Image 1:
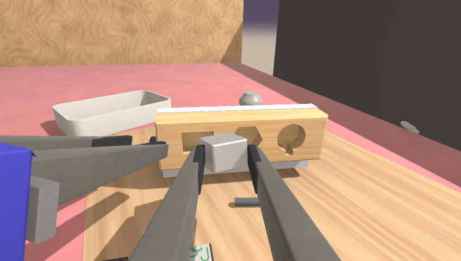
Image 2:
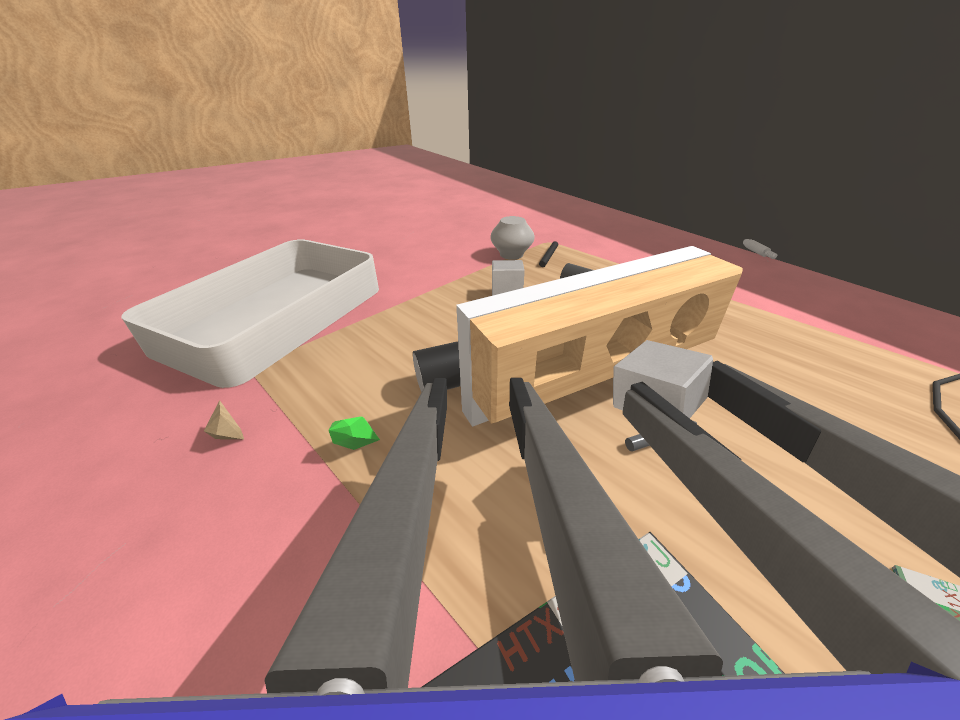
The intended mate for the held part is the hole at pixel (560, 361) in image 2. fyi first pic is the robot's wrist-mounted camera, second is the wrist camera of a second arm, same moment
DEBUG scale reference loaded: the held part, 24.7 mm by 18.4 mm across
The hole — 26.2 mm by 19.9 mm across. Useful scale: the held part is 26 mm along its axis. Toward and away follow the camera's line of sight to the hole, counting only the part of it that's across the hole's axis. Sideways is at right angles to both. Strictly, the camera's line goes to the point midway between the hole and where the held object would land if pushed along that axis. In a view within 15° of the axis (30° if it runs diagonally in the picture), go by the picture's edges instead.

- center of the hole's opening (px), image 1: (198, 142)
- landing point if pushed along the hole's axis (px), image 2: (584, 337)
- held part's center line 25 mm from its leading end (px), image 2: (694, 392)
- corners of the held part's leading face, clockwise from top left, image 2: (613, 366), (643, 342), (641, 377), (612, 403)

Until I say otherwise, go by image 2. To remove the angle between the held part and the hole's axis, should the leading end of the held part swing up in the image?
yes

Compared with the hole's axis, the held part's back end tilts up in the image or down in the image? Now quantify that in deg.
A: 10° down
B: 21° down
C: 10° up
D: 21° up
D

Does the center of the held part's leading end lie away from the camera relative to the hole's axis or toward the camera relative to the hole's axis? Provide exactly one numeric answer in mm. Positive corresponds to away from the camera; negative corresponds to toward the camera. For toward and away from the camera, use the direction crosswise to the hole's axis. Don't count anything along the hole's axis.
1
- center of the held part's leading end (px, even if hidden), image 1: (215, 147)
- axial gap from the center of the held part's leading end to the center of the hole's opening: 28 mm
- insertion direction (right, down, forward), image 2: [-0.46, -0.53, 0.71]
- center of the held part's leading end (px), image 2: (628, 372)
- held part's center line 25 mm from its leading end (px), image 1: (230, 155)
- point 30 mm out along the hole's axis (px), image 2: (604, 402)

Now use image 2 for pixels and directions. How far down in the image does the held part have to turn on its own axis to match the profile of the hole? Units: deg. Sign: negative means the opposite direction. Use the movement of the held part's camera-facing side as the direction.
-1

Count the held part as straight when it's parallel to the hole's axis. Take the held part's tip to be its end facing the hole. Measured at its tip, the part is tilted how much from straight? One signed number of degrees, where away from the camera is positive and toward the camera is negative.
-3°

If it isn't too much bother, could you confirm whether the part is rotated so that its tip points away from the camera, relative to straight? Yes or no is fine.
No
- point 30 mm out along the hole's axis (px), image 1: (199, 160)
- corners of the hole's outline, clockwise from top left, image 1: (181, 132), (213, 131), (213, 152), (183, 154)
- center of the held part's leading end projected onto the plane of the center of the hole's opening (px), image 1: (212, 132)
